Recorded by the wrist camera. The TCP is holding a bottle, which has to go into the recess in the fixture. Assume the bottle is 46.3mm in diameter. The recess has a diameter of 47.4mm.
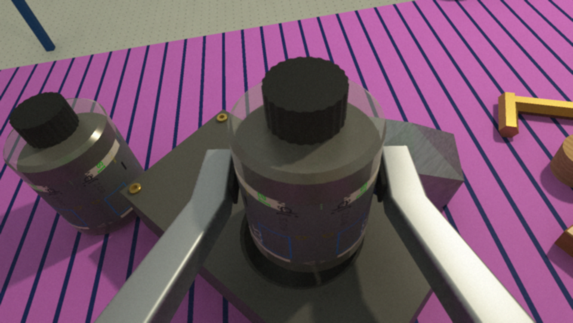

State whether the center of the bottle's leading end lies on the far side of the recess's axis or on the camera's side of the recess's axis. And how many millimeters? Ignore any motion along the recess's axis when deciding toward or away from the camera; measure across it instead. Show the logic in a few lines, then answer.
Leading end at x=307, y=219, recess at x=301, y=228
Gap along the axis ≈ 2.4 mm
Pushed straight in, it lands at x=307, y=222
Its miss has a component of 4.6 px away from the camera
Scale that way ≈ 2.16 px/mm
Offset = 4.6 / 2.16 = 2.1 mm
=> far side, 2.1 mm
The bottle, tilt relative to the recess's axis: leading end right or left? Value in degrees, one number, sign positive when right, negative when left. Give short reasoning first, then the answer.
Leading end at x=307, y=219
50 mm back along its center line: x=305, y=132
If it were straight, that would be at x=295, y=133
The difference has a component of 10.7 px right
At about 3.31 px/mm, that's 10.7 / 3.31 = 3.2 mm
Its tail end leans asin(3.2 / 50) = 4° that way, so its leading end points left
=> -4
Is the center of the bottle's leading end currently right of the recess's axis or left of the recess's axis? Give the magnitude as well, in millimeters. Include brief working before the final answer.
Leading end at x=307, y=219, recess at x=301, y=228
Gap along the axis ≈ 2.4 mm
Pushed straight in, it lands at x=307, y=222
Its miss has a component of 7.3 px right
Scale that way ≈ 2.47 px/mm
Offset = 7.3 / 2.47 = 3.0 mm
=> right, 3.0 mm
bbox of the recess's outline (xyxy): [243, 181, 360, 285]
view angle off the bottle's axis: 31°
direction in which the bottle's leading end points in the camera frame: [0.05, 0.64, 0.77]
